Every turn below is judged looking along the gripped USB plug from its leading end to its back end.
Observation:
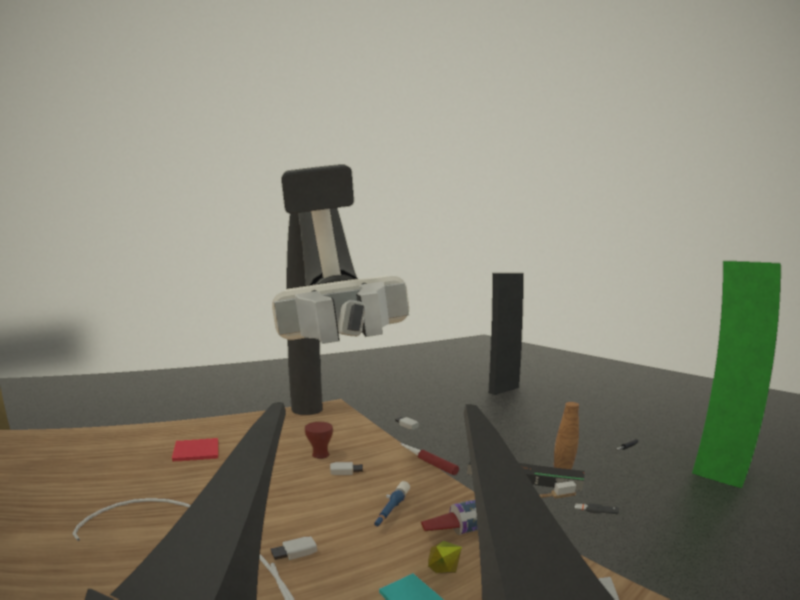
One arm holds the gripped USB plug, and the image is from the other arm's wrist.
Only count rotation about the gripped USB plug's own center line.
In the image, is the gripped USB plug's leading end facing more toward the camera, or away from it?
toward
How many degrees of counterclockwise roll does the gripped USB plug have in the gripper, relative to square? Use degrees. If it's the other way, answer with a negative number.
-19
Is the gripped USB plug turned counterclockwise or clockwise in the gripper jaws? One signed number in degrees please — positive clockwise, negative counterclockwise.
19
